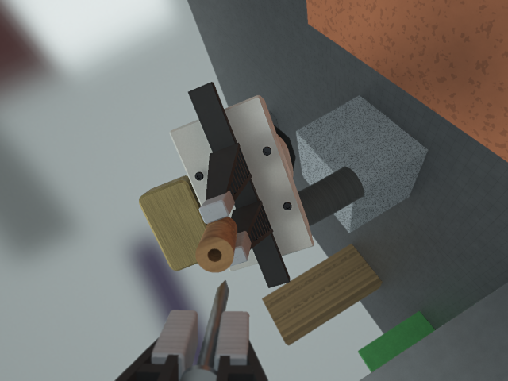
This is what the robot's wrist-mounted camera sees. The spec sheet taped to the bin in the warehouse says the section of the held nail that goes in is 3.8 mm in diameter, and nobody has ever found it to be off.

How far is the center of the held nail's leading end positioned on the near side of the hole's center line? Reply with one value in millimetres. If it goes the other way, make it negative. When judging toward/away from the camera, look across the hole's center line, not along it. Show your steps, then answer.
Tip at (225, 280), hole at (214, 255)
Gap along the axis ≈ 2.0 mm
Pushed straight in, it lands at (225, 277)
Its miss has a component of 19.5 px to the far side
Scale that way ≈ 2.86 px/mm
Offset = 19.5 / 2.86 = 6.8 mm
Answer: -6.8
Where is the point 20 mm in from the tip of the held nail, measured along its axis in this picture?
(215, 323)
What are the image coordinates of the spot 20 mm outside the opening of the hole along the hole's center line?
(205, 289)
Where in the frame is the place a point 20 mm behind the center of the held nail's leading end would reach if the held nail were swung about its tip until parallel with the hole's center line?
(218, 321)
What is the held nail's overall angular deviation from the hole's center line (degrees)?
3°
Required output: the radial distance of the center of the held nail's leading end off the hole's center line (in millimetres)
8.5 mm
